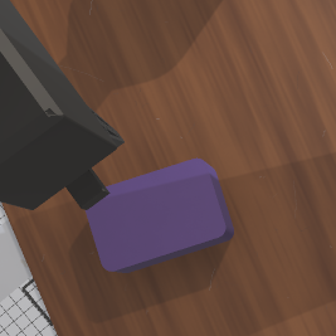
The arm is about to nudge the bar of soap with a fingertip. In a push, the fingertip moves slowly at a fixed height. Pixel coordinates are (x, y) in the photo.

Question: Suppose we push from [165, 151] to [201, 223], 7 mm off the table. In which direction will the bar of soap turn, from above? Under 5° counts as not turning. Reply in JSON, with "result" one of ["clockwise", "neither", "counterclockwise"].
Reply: {"result": "clockwise"}
